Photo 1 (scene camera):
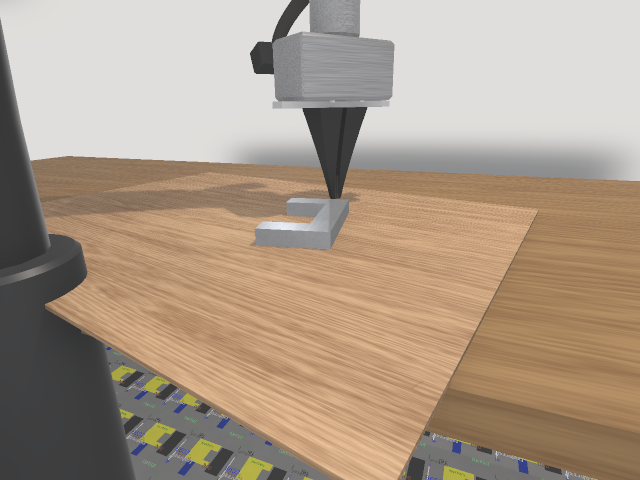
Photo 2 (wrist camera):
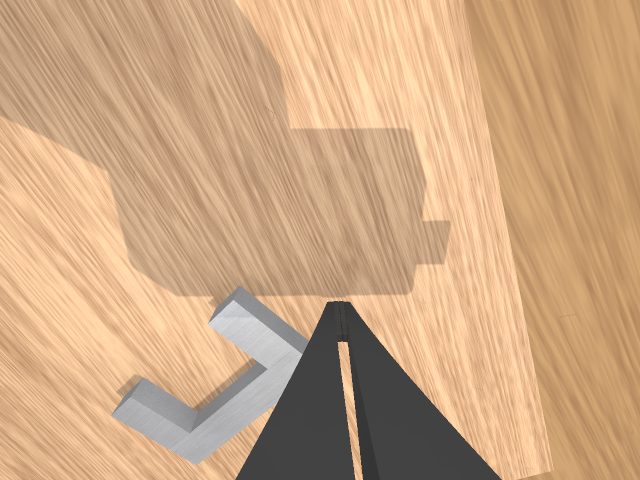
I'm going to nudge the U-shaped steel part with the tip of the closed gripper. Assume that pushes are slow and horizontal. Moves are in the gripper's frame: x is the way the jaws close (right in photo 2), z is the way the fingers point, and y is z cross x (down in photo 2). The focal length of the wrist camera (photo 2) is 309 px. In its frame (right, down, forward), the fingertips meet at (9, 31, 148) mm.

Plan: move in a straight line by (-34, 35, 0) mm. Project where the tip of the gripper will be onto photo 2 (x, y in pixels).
(272, 362)

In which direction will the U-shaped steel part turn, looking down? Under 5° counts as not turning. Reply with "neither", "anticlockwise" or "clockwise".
neither
